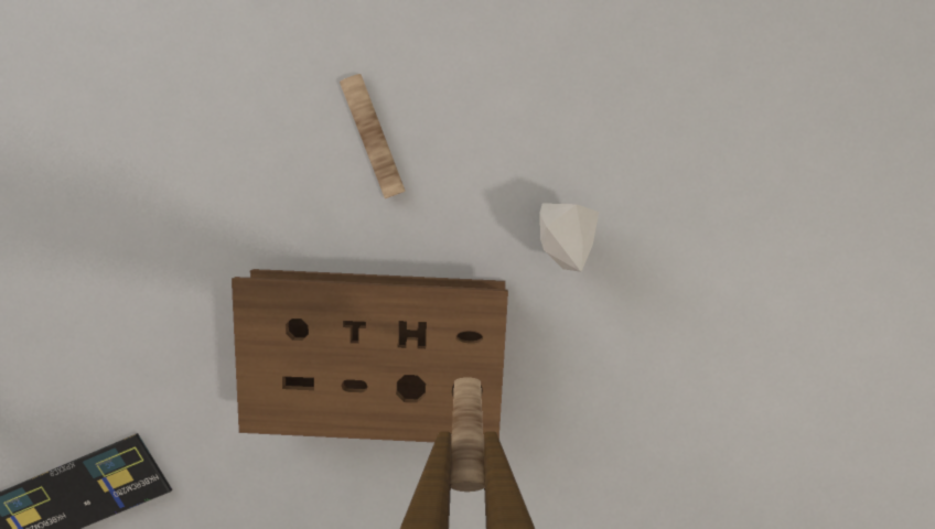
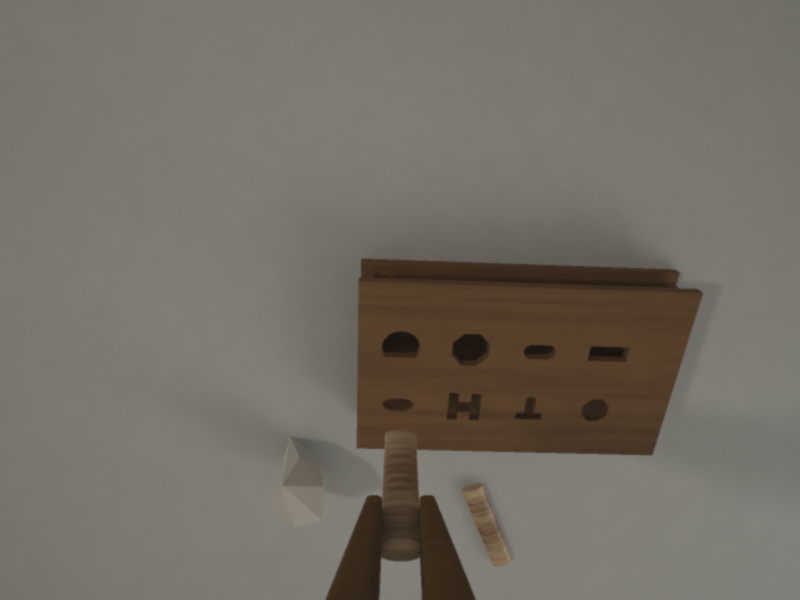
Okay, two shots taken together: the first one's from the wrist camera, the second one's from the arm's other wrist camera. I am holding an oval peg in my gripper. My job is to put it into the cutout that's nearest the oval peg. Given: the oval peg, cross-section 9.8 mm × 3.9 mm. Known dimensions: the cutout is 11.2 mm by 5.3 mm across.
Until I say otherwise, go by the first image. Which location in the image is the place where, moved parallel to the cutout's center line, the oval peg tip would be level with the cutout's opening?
(468, 355)
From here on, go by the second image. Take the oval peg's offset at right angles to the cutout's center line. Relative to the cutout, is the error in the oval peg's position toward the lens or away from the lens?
Toward the lens
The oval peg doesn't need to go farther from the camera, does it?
Yes, it does.
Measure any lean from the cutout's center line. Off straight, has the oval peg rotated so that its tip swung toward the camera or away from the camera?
Away from the camera
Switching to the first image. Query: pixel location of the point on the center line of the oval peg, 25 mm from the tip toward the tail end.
(467, 424)
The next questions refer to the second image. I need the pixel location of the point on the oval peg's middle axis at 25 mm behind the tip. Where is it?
(400, 483)
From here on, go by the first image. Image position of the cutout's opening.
(469, 337)
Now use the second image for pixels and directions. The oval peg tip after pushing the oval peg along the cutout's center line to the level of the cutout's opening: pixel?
(399, 387)
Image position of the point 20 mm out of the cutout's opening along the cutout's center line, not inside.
(398, 441)
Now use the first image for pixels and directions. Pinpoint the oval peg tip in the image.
(467, 381)
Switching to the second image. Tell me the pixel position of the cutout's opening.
(398, 405)
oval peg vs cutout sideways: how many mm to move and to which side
0.7 mm, left
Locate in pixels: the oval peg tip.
(400, 434)
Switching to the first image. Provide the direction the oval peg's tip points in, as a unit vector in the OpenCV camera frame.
[0.00, -0.32, 0.95]
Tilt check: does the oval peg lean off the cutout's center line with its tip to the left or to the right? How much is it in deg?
1 degree left
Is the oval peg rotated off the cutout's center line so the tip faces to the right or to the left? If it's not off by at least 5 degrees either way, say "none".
none
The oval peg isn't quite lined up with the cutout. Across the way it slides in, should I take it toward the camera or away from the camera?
toward
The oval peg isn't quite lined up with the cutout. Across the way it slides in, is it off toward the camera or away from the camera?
away
